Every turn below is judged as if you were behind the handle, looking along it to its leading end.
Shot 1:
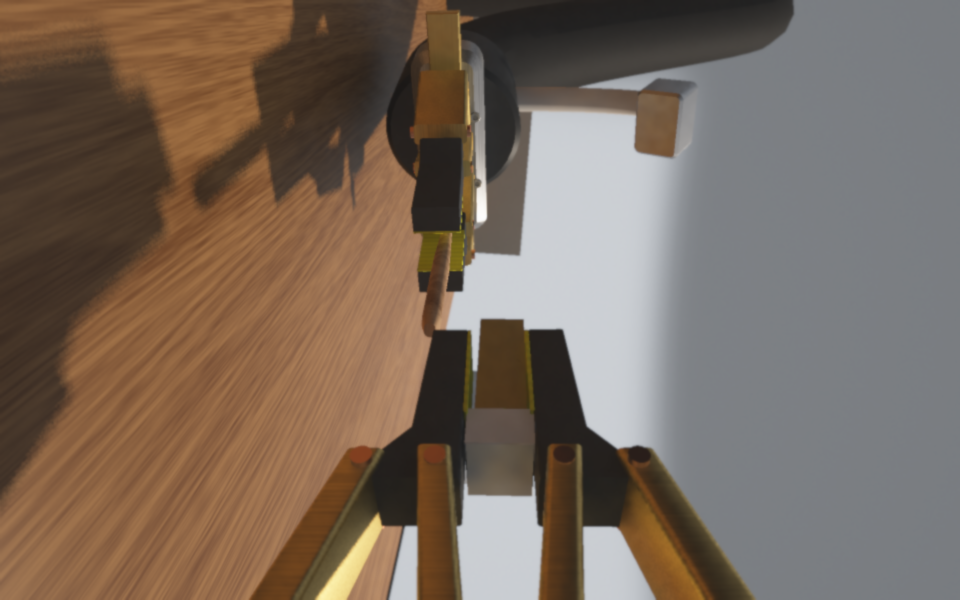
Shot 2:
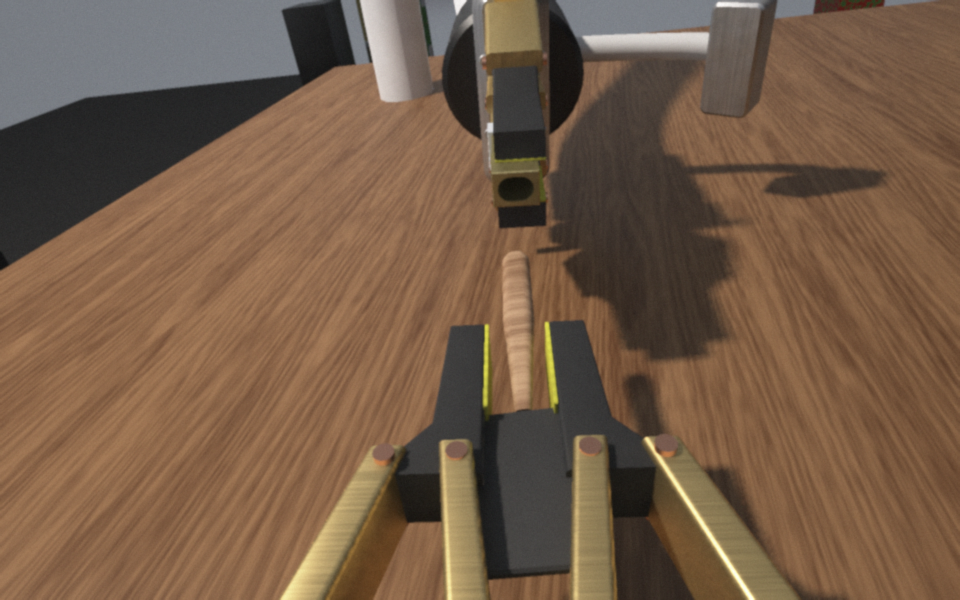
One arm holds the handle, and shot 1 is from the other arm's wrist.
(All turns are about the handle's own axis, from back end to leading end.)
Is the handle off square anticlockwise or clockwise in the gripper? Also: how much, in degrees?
anticlockwise, 6°
